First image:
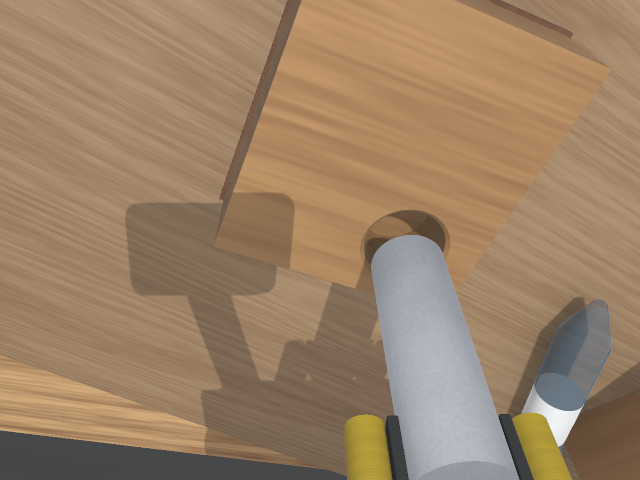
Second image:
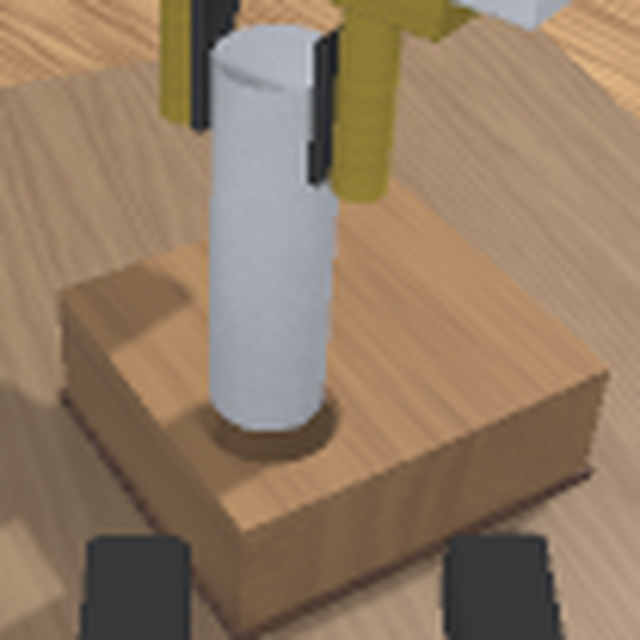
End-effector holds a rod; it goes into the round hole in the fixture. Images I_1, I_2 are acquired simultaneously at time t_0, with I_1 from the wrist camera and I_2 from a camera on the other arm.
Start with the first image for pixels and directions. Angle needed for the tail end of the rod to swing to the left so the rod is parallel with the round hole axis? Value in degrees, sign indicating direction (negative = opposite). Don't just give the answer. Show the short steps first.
Tip at (407, 264)
50 mm back along its center line: (441, 402)
If it were straight, that would be at (441, 402)
The difference has a component of 0.5 px to the left
At about 4.57 px/mm, that's 0.5 / 4.57 = 0.1 mm
Its tail end leans asin(0.1 / 50) = 0° that way
So: 0

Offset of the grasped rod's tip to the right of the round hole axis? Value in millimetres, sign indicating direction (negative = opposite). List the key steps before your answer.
Tip at (407, 264), round hole at (405, 247)
Gap along the axis ≈ 6.6 mm
Pushed straight in, it lands at (404, 251)
Its miss has a component of 1.9 px to the left
Scale that way ≈ 3.35 px/mm
Offset = 1.9 / 3.35 = 0.6 mm
So: -0.6

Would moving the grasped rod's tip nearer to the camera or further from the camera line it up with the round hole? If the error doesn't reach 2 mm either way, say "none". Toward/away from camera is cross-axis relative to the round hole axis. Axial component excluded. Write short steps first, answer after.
The first image: tip at (407, 264), round hole at (405, 247)
The second image: tip at (266, 391), round hole at (270, 413)
Let g be the gap along the axis, d the offset away from the first image's camera, and s the offset to the right in the first image
s ≈ -0.6 mm
In the first image it looks 4.9 mm out along the axis: 0.6 g + 0.8 d = 4.9
In the second image it looks 4.1 mm out along the axis: 0.72 g - 0.66 d - 0.22 s = 4.1
Solving: g = 6.6 mm, d = 1.2 mm
So: none
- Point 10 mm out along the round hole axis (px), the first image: (410, 268)
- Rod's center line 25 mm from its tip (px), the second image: (271, 287)
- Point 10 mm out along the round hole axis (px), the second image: (272, 374)
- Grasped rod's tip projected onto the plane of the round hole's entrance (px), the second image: (265, 416)

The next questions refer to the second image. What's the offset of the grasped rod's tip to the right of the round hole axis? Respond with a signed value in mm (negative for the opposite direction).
-0.9

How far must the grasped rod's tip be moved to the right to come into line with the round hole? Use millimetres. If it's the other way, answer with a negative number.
0.9
